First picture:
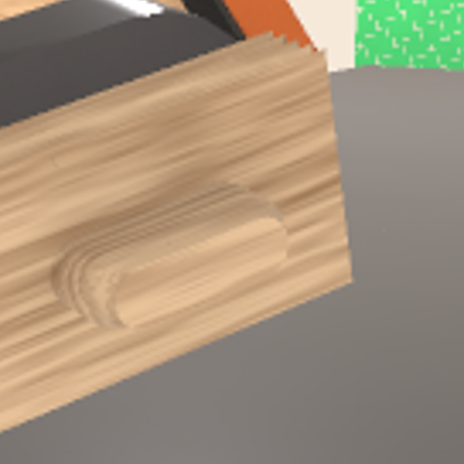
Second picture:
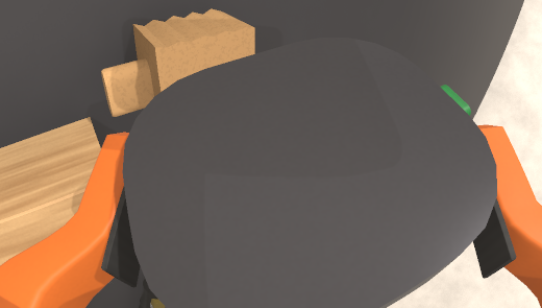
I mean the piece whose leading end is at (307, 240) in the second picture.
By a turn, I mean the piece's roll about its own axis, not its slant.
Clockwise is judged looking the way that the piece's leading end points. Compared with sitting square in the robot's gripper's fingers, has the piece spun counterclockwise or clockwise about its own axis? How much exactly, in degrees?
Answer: Counterclockwise, 25 deg
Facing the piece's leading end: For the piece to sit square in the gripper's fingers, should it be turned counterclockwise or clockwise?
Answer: Counterclockwise
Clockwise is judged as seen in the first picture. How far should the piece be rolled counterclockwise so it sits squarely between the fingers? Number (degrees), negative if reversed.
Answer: 25
